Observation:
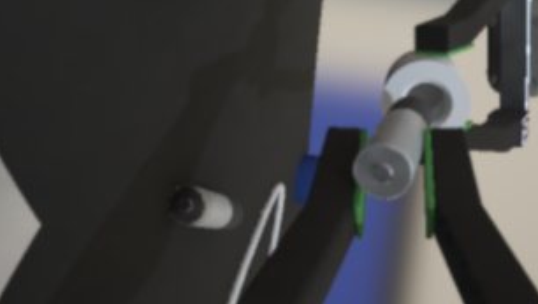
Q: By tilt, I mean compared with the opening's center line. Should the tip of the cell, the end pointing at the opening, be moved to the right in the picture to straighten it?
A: No

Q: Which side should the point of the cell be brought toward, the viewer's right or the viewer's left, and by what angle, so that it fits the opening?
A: The viewer's left, 7.9°

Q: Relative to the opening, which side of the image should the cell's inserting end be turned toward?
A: Left

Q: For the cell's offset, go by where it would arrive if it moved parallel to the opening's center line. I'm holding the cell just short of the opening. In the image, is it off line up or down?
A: down

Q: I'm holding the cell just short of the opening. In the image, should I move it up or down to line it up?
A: up

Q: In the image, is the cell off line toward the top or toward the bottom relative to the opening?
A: Toward the bottom

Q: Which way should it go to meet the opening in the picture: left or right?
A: Right

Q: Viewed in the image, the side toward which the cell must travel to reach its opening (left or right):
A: Right

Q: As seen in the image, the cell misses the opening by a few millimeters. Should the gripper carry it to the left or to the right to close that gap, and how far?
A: To the right, 5 mm
